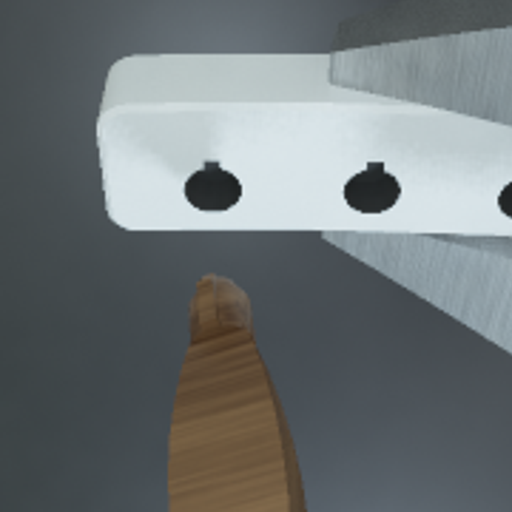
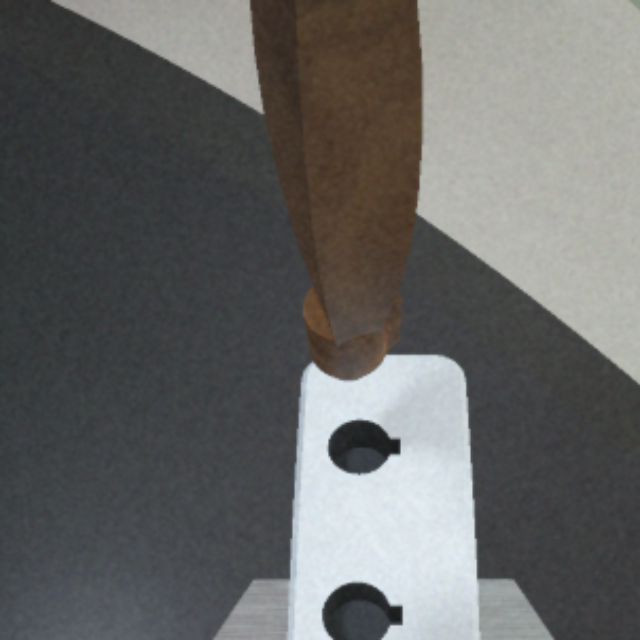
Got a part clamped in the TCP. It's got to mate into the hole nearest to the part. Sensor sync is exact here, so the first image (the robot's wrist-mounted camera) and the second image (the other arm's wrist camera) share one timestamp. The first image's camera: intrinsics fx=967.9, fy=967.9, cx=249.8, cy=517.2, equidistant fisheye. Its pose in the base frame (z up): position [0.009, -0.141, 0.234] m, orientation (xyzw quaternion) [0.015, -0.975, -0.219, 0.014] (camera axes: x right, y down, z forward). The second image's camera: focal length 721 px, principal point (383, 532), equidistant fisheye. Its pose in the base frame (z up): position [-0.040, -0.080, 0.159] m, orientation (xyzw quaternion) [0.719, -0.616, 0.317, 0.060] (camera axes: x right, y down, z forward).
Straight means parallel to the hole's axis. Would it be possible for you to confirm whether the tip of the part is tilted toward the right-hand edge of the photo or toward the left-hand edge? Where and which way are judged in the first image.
It is tilted toward the left-hand edge.

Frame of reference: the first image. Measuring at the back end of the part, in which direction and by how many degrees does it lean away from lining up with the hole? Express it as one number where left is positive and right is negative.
-5°

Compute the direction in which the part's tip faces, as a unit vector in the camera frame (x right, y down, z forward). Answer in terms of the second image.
[-0.01, 0.30, 0.95]

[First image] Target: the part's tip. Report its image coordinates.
(218, 290)

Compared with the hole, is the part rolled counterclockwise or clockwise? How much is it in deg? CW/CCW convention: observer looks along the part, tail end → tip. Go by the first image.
counterclockwise, 20°

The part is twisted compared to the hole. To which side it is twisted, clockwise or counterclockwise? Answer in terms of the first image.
Counterclockwise

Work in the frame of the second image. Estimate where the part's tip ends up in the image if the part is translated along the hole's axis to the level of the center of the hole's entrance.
(355, 454)

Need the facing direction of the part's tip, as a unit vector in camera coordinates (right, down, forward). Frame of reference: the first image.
[-0.09, -0.83, 0.55]

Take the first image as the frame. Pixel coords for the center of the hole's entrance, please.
(212, 190)

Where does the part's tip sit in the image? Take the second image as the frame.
(349, 362)

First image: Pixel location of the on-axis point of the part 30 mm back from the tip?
(233, 455)

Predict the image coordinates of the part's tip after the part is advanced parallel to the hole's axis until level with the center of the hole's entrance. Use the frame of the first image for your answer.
(221, 192)

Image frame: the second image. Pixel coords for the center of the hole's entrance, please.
(359, 446)

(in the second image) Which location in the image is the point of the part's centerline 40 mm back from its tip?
(332, 89)

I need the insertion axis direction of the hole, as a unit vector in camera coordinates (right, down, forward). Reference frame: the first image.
[0.00, -0.84, 0.54]

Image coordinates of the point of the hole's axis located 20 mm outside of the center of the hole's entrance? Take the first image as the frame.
(209, 273)

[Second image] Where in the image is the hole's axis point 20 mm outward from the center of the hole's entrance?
(354, 367)

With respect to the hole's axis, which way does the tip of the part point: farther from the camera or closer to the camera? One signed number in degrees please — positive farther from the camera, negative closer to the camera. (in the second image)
5

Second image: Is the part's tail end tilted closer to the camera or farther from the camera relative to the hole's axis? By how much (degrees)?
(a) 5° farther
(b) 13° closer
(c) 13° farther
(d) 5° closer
d
